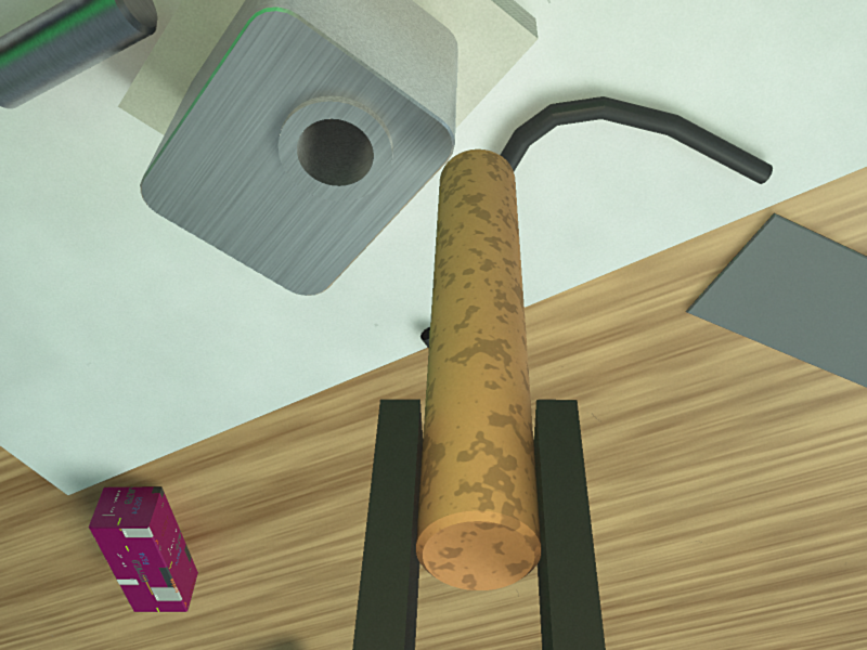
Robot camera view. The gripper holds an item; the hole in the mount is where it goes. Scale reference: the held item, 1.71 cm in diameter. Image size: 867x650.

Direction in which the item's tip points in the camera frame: [0.04, -0.62, 0.78]
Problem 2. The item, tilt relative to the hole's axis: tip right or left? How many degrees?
0 degrees
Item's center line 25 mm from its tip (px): (477, 242)
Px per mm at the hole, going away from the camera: 3.7
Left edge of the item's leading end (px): (444, 177)
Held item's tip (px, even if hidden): (477, 181)
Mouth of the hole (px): (335, 153)
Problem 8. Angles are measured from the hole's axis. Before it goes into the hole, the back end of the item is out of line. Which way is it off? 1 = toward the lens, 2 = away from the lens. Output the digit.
1
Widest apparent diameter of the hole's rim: 78 px
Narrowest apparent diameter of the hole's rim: 66 px
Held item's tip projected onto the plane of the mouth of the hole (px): (477, 162)
